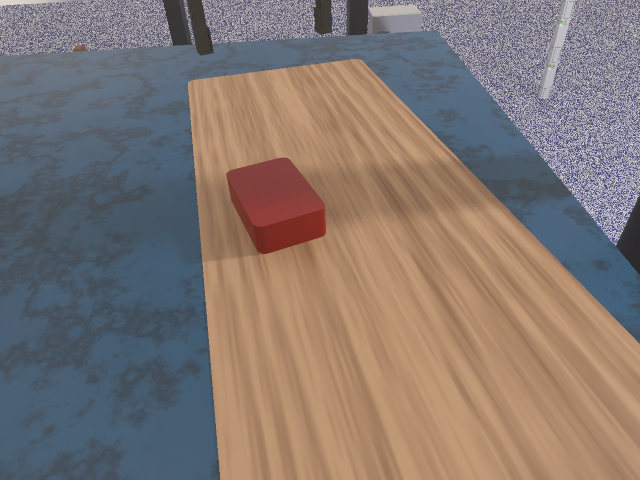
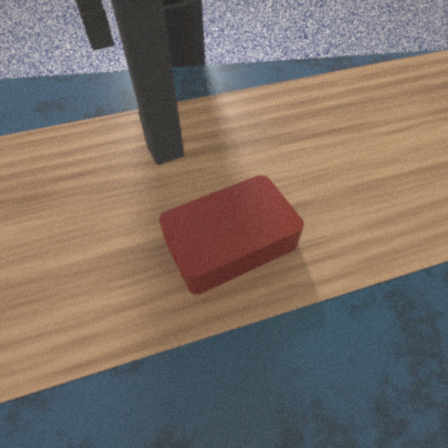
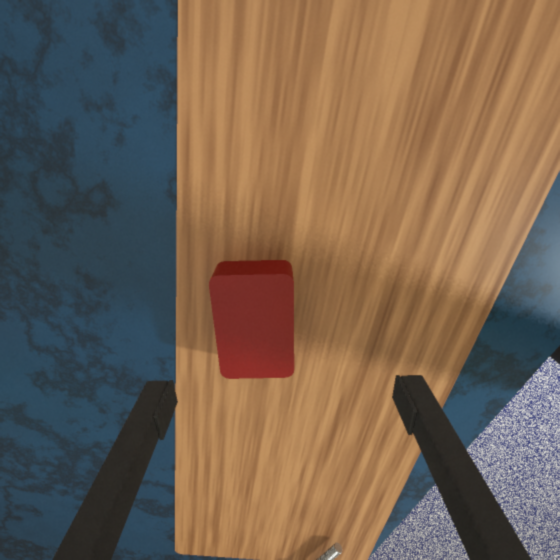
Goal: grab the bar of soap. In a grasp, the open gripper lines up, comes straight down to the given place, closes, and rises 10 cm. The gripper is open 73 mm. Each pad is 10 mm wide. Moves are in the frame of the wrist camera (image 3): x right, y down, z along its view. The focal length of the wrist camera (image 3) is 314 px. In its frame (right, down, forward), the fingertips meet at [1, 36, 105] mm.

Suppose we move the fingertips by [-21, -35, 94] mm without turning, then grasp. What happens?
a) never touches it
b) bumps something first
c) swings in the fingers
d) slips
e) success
e

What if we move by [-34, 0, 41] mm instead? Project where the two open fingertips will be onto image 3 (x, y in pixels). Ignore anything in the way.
[132, 359] and [288, 356]

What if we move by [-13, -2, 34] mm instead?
[171, 360] and [335, 356]

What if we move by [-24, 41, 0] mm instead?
[104, 514] and [321, 510]
